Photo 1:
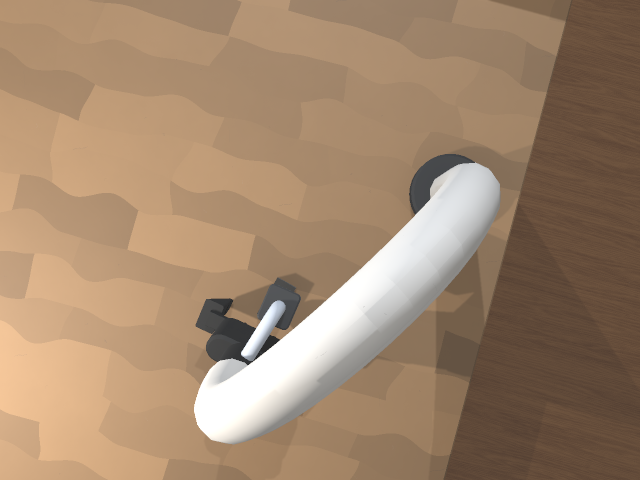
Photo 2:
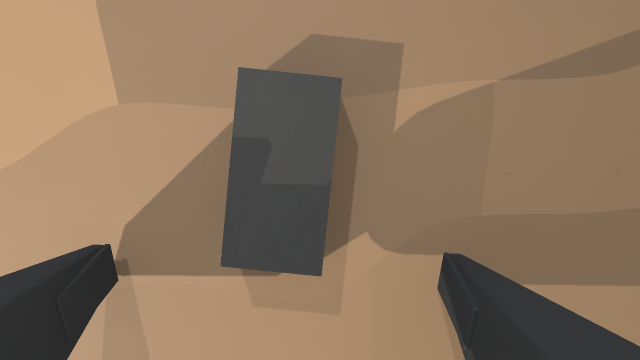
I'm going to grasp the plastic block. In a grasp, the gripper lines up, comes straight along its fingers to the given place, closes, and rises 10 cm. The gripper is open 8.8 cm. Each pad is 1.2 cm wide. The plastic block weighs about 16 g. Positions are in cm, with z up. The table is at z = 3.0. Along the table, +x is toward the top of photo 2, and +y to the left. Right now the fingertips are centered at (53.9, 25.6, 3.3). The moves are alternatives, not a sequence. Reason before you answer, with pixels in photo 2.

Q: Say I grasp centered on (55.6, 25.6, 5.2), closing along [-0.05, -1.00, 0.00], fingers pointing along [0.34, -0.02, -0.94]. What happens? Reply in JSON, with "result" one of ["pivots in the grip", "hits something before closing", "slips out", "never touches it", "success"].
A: Open fingertips: (65, 202) and (469, 223)
Their height above the table: 2.2 cm
Way in: clear.
Between the pads: nothing. They close 0.5 cm short of it.
Answer: {"result": "never touches it"}

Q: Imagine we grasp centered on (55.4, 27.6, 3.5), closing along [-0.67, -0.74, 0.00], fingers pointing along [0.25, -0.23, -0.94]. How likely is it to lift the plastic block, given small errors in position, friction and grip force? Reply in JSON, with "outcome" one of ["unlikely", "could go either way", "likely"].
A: Open fingertips: (72, 98) and (325, 323)
Their height above the table: 0.5 cm
Way in: clear.
The fingers overlap it by 1.0 cm from their tips.
They meet a corner or a slope.
That's too steep for friction to hold.
Answer: {"outcome": "unlikely"}

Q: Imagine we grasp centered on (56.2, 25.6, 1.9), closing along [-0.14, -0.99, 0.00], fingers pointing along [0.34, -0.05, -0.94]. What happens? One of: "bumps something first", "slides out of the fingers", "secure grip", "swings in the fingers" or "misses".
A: Open fingertips: (140, 159) and (426, 199)
Their height above the table: -1.1 cm
Way in: a finger hits the table at (117, 194).
Answer: bumps something first

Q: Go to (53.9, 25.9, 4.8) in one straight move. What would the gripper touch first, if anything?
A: Path of the gripper's tip: (278, 266) to (259, 284)
Height above the table: 0.3 cm to 1.8 cm
Nothing is in the way.
Answer: Nothing
